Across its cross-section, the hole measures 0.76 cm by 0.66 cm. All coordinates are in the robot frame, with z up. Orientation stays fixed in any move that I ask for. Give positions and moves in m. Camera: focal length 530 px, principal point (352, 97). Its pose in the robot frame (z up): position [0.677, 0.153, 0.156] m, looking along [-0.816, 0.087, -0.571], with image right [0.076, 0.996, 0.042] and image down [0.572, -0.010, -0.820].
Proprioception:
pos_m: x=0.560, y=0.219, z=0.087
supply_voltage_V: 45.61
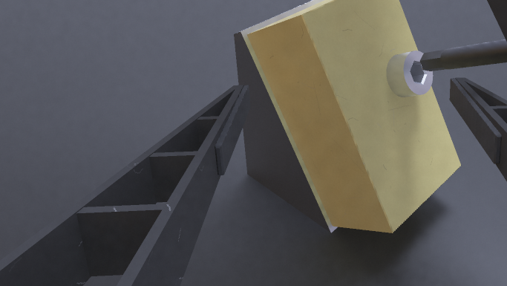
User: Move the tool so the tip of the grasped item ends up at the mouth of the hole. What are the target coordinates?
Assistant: x=0.559, y=0.217, z=0.082
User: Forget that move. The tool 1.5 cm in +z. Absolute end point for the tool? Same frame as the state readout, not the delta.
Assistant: x=0.560, y=0.219, z=0.102
